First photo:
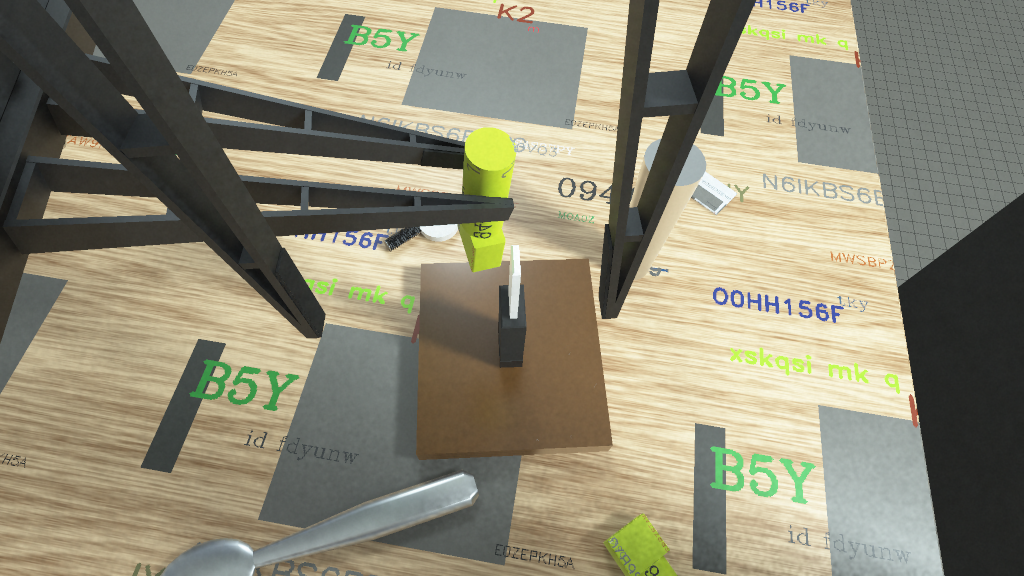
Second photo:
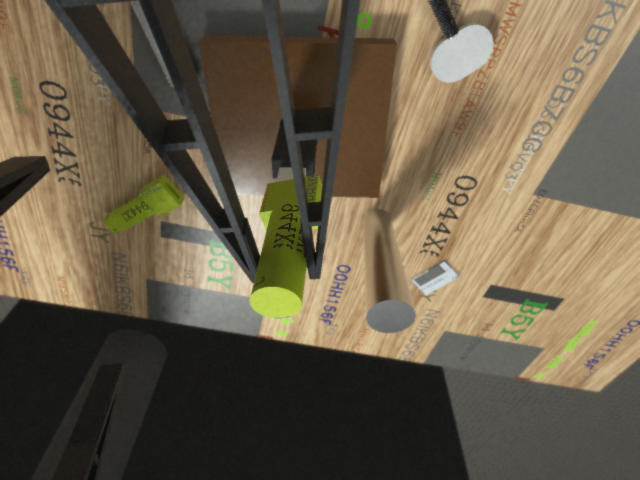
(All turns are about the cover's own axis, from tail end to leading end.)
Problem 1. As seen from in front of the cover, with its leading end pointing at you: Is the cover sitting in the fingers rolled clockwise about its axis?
Yes
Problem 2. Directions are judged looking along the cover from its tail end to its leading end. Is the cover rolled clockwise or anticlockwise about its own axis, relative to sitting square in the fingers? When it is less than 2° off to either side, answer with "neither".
Anticlockwise
